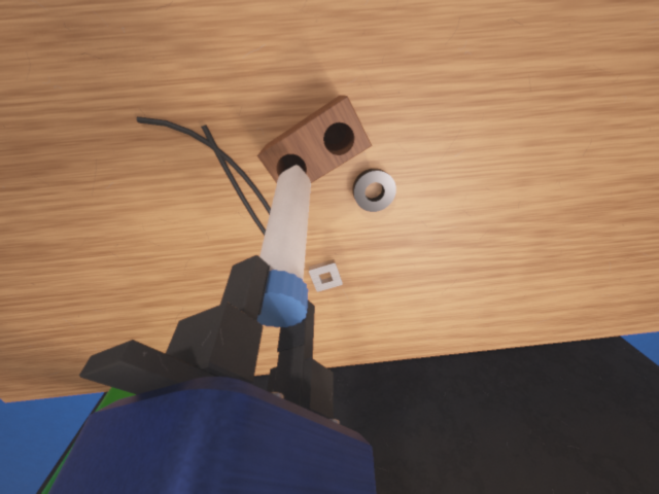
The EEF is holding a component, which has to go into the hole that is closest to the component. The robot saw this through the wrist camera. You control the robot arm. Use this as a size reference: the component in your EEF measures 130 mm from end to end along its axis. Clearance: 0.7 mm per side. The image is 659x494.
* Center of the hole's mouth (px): (291, 169)
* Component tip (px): (296, 168)
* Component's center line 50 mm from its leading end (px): (290, 207)
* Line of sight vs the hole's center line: 14°
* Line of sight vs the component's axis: 31°
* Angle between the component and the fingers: 0°
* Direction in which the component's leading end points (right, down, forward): [0.00, -0.71, 0.70]
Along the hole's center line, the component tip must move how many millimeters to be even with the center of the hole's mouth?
Unclear from nearly end-on: about 0 to 23 mm. A side view would help.
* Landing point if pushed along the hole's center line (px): (297, 163)
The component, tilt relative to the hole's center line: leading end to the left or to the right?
Right
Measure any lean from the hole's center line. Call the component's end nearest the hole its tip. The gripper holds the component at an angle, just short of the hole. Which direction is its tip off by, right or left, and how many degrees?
Right, 4 degrees
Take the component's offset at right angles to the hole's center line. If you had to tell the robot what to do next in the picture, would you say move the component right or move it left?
I'd say move it left.
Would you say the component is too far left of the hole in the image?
No
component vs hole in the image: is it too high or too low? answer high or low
high
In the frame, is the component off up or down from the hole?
up
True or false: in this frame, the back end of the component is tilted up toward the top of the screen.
False
